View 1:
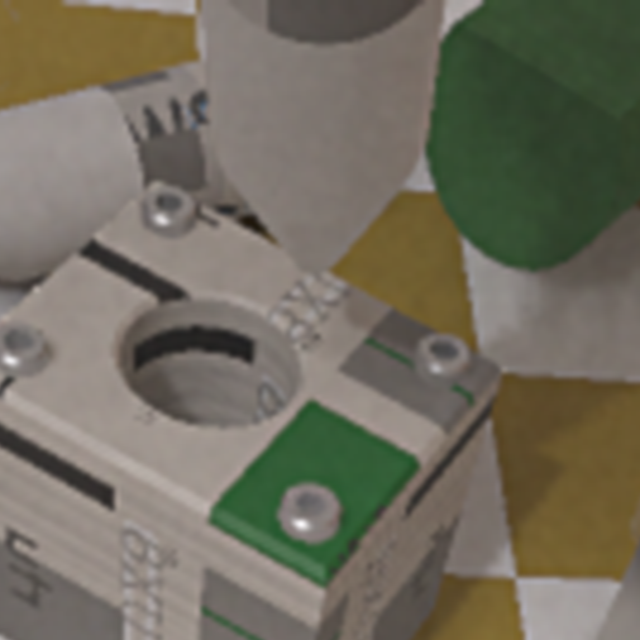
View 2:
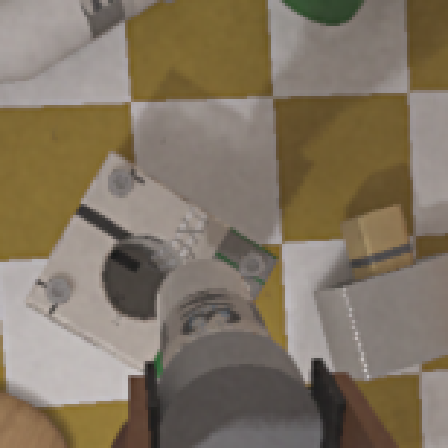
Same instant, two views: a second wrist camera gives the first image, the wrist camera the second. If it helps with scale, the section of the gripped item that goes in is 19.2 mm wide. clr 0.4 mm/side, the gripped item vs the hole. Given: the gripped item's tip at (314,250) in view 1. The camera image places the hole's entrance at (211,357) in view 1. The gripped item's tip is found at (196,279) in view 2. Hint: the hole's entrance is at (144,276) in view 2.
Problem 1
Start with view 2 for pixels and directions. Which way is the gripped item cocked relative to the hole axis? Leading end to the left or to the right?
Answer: Right
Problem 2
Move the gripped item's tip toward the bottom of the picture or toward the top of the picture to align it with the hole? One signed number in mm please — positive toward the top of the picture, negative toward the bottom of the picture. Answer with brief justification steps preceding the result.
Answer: Leading end at (196,279), hole at (144,276)
Gap along the axis ≈ 13.8 mm
Pushed straight in, it lands at (184,283)
Its miss has a component of 5.7 px toward the bottom of the picture
Scale that way ≈ 4.29 px/mm
Offset = 5.7 / 4.29 = 1.3 mm
=> 1.3
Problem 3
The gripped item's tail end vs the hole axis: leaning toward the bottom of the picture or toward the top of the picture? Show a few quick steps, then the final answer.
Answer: Leading end at (196,279)
50 mm back along its center line: (221,372)
If it were straight, that would be at (260,256)
The difference has a component of 114.6 px toward the bottom of the picture
At about 6.2 px/mm, that's 114.6 / 6.2 = 18.5 mm
Its tail end leans asin(18.5 / 50) = 22° that way, so its leading end points toward the top of the picture
=> Down
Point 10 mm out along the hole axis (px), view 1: (217,266)
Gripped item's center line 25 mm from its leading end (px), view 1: (321,39)
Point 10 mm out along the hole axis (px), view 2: (151,273)
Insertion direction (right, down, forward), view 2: [-0.16, -0.10, 0.98]
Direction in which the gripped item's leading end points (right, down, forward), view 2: [-0.04, -0.46, 0.89]
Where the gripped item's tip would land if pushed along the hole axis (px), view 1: (297,376)
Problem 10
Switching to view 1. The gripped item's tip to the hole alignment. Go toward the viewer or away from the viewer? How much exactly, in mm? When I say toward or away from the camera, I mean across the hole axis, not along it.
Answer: Away, 0.9 mm
